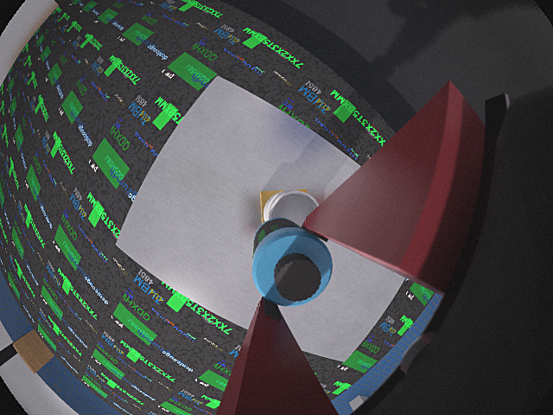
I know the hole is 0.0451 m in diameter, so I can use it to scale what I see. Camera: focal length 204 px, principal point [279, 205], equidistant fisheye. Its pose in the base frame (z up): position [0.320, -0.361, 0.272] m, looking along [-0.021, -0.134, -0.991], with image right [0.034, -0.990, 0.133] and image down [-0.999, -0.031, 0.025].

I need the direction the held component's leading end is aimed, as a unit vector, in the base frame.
[0.01, -0.02, -1.00]

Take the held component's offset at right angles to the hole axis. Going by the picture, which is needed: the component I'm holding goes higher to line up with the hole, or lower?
higher

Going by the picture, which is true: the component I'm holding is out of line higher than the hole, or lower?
lower

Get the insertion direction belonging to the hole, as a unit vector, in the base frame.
[0.00, 0.00, -1.00]

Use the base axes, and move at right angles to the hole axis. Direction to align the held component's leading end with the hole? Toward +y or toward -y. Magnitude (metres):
-y, 0.0158 m

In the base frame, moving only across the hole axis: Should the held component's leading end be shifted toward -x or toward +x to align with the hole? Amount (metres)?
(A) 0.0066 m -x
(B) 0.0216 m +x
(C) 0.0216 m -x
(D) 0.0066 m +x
B
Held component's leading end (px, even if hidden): [278, 241]
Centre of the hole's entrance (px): [296, 217]
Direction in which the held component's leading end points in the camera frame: [-0.11, -0.04, 0.99]

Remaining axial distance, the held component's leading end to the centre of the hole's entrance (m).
Can't tell exactly from nearly end-on: roughly 0.0000 to 0.0060 m. A look from the side would settle it.
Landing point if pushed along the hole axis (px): [278, 240]
